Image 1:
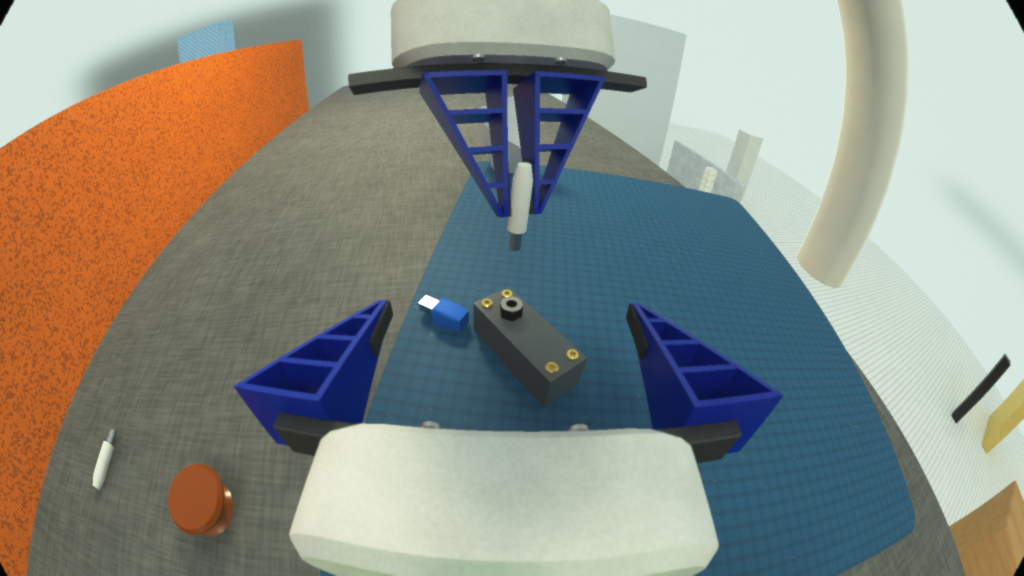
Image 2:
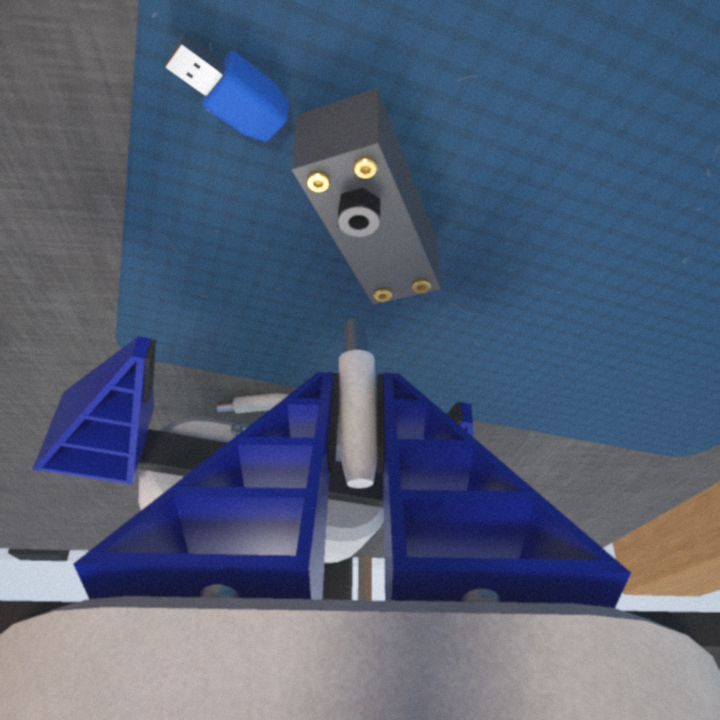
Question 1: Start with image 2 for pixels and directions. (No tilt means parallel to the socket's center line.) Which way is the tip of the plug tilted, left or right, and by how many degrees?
Left, 2.0 degrees

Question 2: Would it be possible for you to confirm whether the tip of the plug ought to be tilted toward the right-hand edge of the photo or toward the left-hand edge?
It ought to be tilted toward the right-hand edge.
